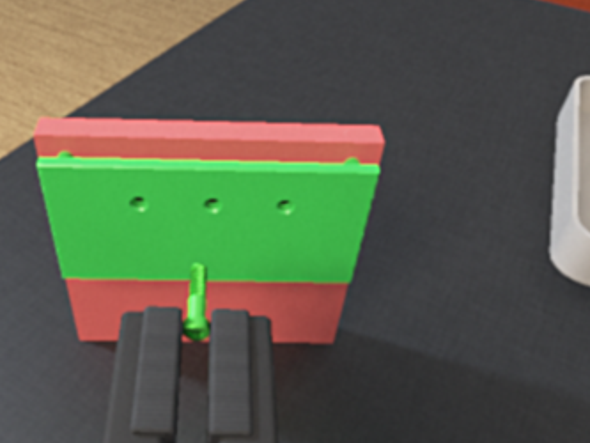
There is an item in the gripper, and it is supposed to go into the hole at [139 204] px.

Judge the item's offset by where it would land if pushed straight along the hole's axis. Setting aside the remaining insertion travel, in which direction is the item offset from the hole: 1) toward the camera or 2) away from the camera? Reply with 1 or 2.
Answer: 1

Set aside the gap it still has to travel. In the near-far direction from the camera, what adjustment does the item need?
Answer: Move it farther from the camera.

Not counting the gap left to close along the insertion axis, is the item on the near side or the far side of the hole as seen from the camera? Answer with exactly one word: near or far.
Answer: near

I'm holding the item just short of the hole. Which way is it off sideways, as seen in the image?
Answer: Right.
